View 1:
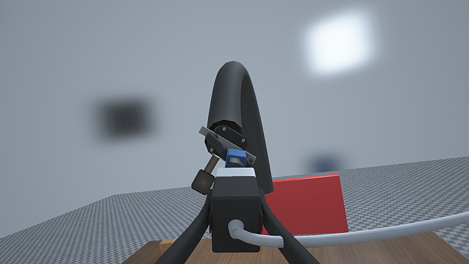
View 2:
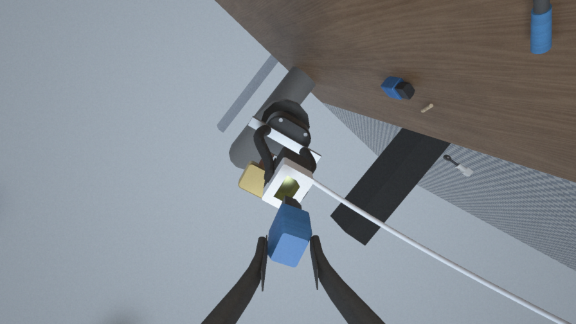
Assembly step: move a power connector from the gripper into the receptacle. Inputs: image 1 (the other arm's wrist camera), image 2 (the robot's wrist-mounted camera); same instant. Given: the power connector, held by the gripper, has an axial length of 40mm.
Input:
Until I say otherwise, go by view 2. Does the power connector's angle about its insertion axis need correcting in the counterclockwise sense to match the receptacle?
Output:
No.

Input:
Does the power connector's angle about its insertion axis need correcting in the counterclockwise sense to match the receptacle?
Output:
No.

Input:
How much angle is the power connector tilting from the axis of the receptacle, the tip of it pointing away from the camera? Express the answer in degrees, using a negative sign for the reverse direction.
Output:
0
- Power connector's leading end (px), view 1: (235, 173)
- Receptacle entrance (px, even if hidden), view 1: (235, 189)
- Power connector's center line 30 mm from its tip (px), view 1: (235, 162)
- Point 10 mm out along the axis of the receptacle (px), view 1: (235, 183)
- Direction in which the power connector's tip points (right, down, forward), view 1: [0.00, 0.21, -0.98]
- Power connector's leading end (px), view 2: (288, 210)
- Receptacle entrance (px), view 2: (287, 190)
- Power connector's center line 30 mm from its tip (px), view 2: (289, 239)
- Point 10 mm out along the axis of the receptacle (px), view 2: (287, 196)
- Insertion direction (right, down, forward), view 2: [-0.01, -0.35, 0.94]
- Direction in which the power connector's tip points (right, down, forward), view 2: [-0.01, -0.35, 0.94]
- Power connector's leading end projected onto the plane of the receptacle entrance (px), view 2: (287, 190)
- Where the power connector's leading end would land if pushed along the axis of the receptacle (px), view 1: (235, 189)
